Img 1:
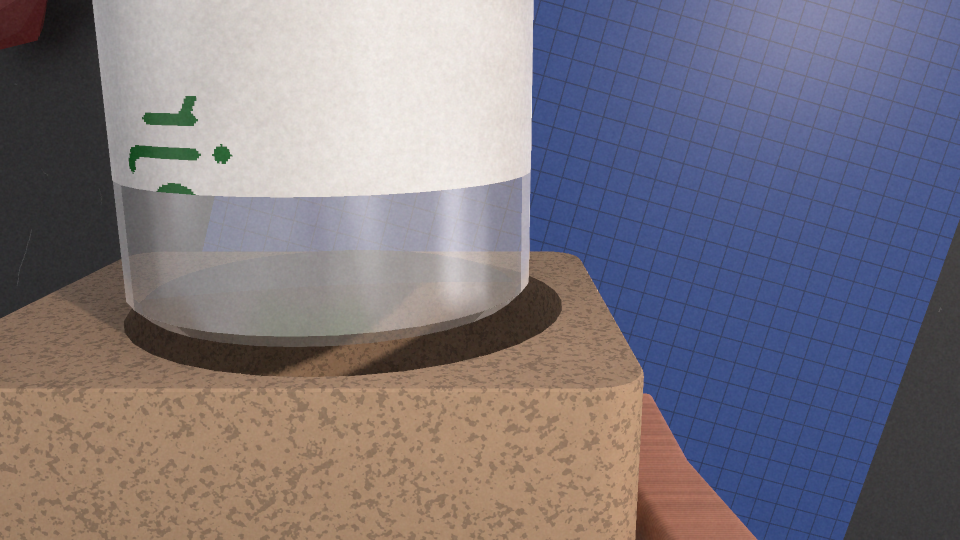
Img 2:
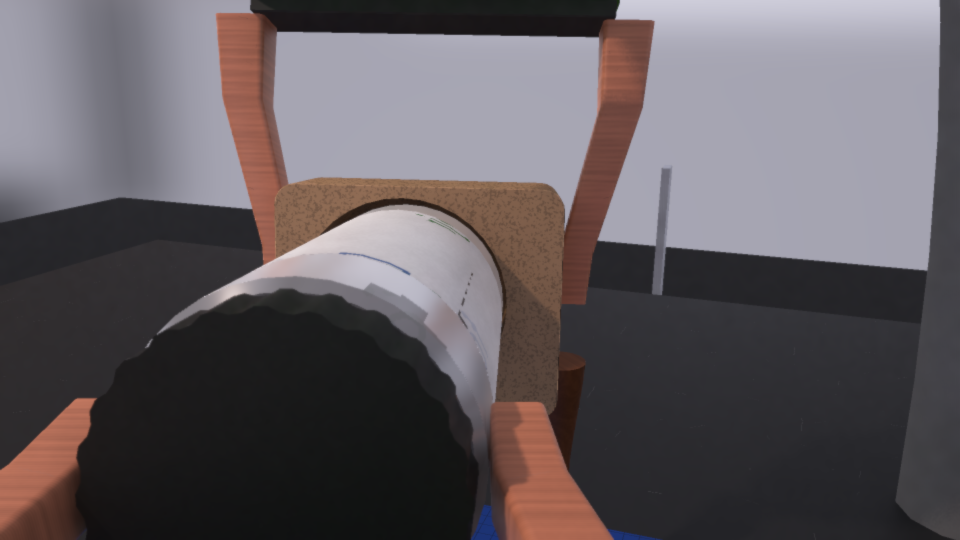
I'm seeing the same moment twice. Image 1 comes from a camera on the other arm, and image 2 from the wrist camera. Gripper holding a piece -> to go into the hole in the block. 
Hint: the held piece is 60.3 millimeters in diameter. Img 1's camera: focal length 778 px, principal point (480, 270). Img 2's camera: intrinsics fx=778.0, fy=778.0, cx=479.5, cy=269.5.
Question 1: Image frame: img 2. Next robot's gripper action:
It's lined up and straight, so push it straight in.
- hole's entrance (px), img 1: (352, 300)
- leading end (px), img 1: (336, 287)
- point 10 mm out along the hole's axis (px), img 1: (349, 238)
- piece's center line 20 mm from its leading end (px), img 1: (330, 159)
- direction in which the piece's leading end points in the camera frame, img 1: [0.00, 0.97, 0.24]
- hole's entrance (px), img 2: (401, 303)
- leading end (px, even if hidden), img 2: (406, 299)
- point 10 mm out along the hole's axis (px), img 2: (396, 310)
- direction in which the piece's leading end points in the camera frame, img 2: [0.05, -0.17, 0.98]
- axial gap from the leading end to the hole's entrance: 2.5 mm
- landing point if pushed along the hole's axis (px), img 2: (408, 298)
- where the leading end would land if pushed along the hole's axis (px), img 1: (337, 303)
